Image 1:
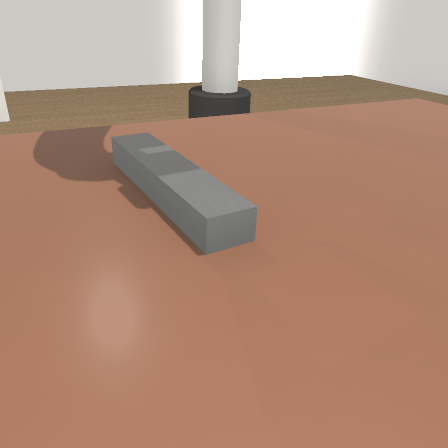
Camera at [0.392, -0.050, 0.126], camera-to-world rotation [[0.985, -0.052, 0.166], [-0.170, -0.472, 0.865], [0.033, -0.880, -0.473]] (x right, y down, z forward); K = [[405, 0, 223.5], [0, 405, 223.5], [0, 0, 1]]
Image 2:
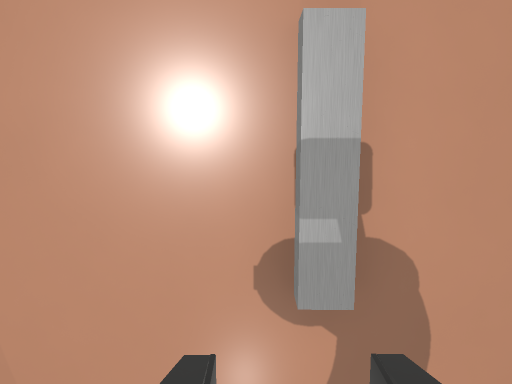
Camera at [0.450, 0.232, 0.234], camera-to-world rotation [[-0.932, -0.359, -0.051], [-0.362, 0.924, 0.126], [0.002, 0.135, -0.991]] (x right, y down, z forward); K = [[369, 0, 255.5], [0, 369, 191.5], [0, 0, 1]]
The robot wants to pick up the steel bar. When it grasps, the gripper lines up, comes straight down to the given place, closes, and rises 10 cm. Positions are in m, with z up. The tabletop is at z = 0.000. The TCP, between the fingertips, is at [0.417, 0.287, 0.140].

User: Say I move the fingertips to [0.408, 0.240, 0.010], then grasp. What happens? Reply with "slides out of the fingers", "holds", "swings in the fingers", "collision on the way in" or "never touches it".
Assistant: collision on the way in

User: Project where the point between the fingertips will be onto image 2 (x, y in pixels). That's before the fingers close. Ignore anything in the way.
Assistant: [313, 178]

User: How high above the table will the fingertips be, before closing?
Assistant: 0.010 m
